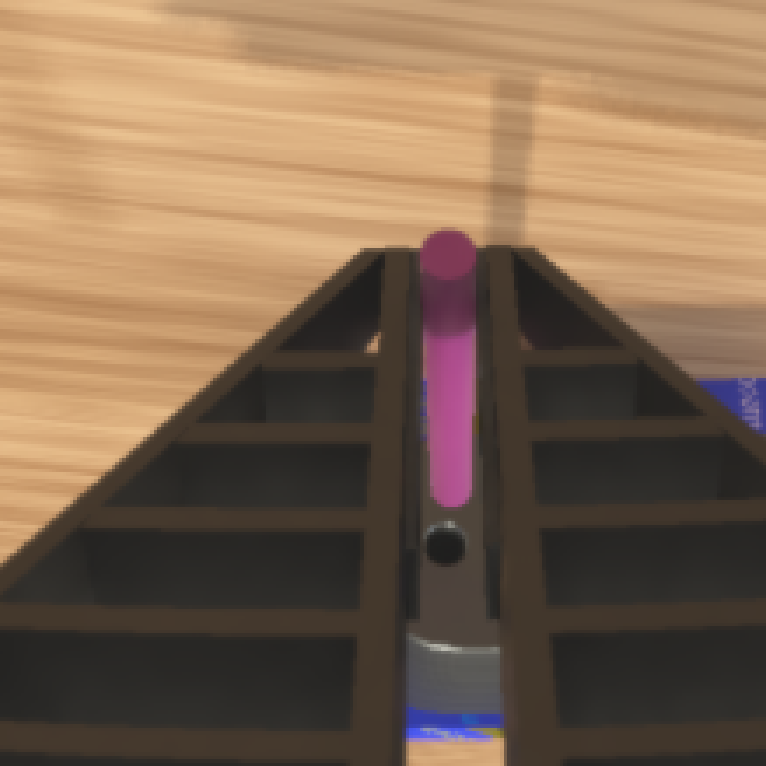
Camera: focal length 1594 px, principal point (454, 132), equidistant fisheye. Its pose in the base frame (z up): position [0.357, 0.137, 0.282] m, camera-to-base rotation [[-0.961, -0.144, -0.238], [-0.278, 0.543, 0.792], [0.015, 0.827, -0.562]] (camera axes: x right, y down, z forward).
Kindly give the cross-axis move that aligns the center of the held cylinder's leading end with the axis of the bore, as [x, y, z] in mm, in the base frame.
[0.1, 0.0, 2.5]

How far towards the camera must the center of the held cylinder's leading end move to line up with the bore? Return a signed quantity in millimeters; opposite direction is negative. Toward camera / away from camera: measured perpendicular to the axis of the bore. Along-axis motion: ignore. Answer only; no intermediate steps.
2

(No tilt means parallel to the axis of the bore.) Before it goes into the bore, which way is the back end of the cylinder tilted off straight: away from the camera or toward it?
The back end is tilted 3° toward the camera.

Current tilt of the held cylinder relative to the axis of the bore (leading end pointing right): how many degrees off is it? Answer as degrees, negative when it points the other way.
3

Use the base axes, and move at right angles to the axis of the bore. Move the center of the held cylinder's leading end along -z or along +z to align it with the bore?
+z

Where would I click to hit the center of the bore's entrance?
(445, 544)

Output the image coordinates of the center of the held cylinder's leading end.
(451, 488)

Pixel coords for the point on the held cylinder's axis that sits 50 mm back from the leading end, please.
(448, 265)

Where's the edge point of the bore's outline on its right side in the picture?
(465, 547)

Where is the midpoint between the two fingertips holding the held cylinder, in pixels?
(448, 281)

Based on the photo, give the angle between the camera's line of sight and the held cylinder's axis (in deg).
19°

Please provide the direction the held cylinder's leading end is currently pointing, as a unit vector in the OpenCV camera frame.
[0.00, 0.52, 0.85]

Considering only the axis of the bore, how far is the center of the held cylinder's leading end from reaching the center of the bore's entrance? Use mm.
10 mm
